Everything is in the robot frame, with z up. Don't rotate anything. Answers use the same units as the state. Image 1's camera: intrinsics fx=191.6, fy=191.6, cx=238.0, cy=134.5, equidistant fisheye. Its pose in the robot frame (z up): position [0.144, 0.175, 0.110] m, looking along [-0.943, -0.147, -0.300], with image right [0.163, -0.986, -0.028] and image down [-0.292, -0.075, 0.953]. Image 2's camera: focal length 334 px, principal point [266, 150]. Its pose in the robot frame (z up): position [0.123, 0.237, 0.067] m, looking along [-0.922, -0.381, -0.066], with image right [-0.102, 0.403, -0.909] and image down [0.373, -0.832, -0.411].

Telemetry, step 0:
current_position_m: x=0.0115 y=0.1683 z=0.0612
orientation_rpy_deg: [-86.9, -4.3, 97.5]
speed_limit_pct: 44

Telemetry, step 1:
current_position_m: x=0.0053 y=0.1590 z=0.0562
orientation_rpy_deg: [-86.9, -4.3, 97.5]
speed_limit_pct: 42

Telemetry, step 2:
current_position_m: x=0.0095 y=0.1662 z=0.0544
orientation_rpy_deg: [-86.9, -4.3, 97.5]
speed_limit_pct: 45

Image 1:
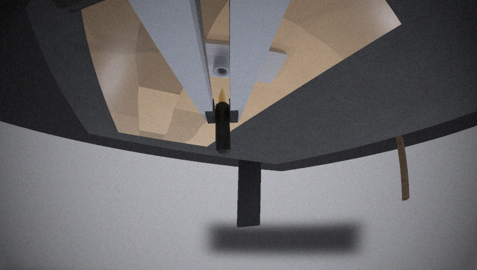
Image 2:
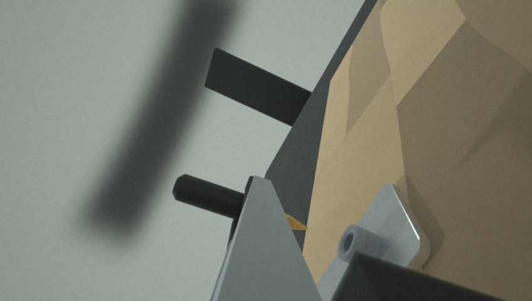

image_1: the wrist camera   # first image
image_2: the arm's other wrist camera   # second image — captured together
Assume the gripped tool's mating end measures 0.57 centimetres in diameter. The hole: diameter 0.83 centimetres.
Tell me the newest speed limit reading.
45%
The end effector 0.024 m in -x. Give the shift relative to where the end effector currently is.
x=-0.0240 y=0.0000 z=0.0000
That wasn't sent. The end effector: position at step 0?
x=0.0115 y=0.1683 z=0.0612
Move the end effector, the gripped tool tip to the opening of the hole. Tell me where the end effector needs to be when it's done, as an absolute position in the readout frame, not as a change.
x=0.0093 y=0.1679 z=0.0385
